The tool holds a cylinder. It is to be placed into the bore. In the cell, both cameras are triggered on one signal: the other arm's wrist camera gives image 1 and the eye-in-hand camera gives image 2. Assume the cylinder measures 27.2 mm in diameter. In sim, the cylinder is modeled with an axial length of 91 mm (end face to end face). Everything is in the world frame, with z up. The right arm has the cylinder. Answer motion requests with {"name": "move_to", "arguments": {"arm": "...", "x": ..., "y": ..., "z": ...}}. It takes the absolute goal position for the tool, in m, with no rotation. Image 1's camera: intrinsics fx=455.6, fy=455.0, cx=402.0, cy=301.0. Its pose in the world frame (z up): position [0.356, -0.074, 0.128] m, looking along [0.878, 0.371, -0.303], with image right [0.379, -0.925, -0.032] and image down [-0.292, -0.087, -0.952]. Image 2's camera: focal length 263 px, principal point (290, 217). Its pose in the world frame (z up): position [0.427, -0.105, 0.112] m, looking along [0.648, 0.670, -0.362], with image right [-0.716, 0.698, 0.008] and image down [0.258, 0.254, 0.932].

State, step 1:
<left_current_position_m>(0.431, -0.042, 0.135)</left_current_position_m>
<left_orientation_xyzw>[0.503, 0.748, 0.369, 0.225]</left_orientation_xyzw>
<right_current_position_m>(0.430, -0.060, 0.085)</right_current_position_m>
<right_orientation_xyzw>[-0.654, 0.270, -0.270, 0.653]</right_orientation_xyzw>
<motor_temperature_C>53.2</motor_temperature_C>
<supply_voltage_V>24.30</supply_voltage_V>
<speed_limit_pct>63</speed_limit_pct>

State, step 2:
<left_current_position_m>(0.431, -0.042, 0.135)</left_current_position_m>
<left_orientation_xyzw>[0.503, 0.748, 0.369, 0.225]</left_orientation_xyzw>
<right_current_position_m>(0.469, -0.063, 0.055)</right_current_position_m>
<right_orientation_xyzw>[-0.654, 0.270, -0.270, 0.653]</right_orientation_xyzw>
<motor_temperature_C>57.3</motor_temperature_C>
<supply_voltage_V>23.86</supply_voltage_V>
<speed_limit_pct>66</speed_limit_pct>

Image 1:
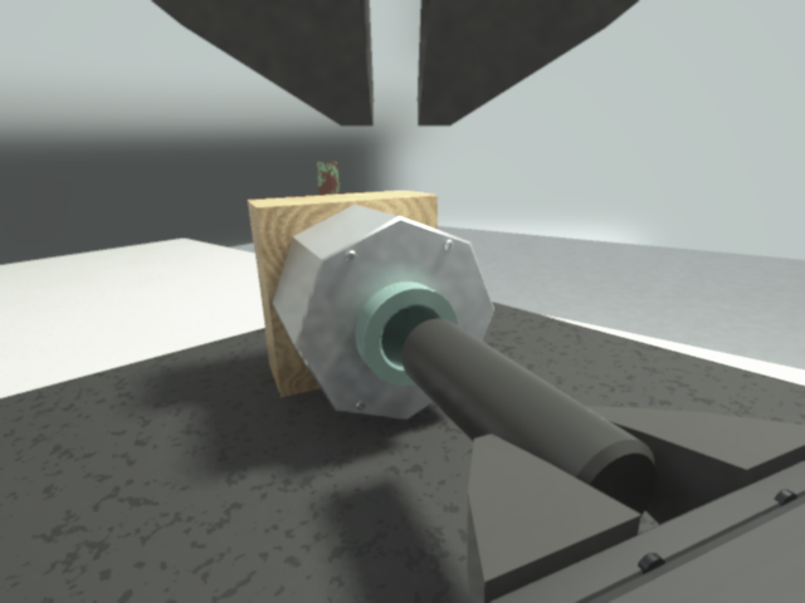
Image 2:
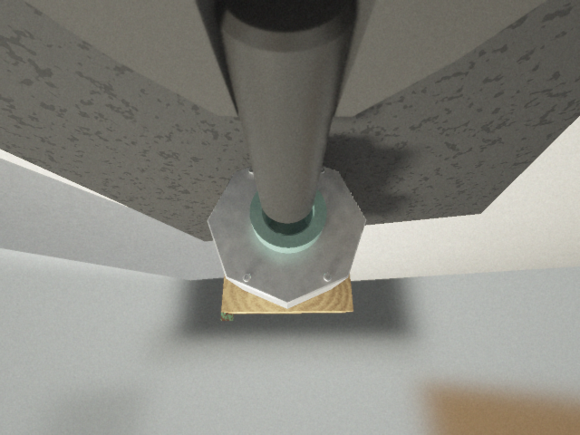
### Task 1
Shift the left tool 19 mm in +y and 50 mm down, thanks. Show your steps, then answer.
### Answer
Now at (0.431, -0.042, 0.135)
Move by (0.000, 0.019, -0.050)
x: 0.431 + 0.000 = 0.431
y: -0.042 + 0.019 = -0.023
z: 0.135 - 0.050 = 0.085
Answer: {"name": "move_to", "arguments": {"arm": "left", "x": 0.431, "y": -0.023, "z": 0.085}}

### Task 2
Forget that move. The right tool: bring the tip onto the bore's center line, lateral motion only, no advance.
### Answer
{"name": "move_to", "arguments": {"arm": "right", "x": 0.469, "y": -0.063, "z": 0.054}}
